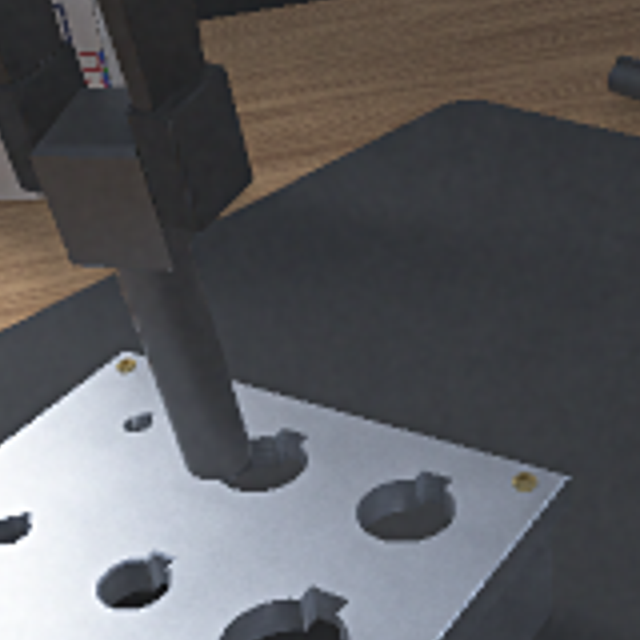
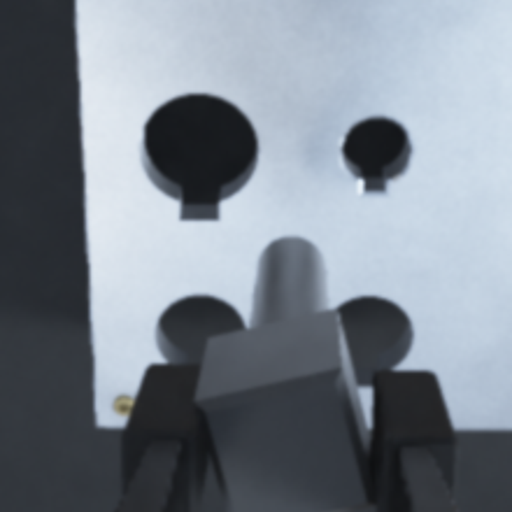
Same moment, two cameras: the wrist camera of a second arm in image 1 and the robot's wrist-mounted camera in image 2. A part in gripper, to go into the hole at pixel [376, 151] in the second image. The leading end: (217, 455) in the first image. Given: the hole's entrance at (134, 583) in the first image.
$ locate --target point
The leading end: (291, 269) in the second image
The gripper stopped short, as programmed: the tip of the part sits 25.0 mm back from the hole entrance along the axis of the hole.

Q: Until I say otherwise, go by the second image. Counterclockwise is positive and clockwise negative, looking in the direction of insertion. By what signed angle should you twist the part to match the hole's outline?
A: -15.4°
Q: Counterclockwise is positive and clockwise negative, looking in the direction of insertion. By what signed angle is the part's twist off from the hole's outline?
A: +15.4°
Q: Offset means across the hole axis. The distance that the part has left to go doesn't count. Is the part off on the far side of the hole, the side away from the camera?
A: Yes
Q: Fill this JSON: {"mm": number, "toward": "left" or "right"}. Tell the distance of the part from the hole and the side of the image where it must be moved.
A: {"mm": 17.0, "toward": "right"}
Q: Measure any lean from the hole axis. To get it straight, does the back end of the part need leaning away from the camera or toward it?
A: Away from the camera
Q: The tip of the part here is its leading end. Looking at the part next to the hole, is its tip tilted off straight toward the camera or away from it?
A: Its tip is tilted off away from the camera.
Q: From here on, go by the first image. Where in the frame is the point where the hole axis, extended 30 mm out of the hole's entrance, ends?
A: (95, 439)
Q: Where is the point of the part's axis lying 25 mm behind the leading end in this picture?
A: (177, 334)
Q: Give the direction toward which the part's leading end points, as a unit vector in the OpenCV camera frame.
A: [0.23, 0.71, 0.67]
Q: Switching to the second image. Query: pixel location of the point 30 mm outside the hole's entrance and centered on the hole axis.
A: (398, 223)
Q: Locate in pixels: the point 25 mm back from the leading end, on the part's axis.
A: (289, 327)
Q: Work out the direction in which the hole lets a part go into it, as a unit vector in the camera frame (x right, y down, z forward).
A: [0.00, -0.34, 0.94]
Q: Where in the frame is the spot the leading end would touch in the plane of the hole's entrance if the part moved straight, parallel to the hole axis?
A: (287, 204)
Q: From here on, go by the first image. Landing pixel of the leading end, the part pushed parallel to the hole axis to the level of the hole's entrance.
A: (242, 575)
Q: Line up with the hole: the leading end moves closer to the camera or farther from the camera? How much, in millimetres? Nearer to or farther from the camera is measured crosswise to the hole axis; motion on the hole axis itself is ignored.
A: 4.5 mm farther
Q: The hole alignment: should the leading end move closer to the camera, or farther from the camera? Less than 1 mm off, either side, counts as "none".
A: Farther
